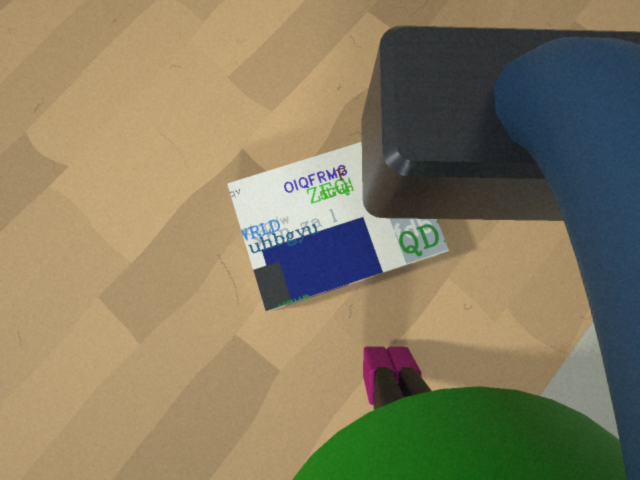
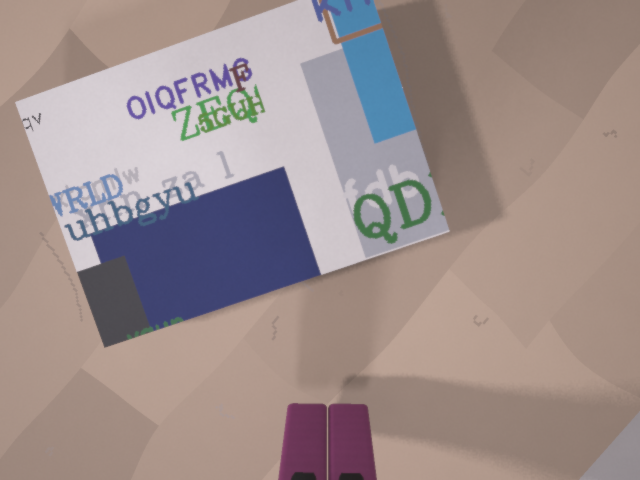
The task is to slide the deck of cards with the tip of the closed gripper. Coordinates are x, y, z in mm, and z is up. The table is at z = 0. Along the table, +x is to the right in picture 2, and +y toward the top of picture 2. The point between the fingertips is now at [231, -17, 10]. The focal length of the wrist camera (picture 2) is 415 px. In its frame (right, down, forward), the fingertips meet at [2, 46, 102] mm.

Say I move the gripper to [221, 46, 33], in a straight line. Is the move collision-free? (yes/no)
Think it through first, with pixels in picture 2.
Path of the gripper's tip: [327, 425] to [272, 154]
Height above the table: 10 mm to 33 mm
Nothing is in the way.
Answer: yes
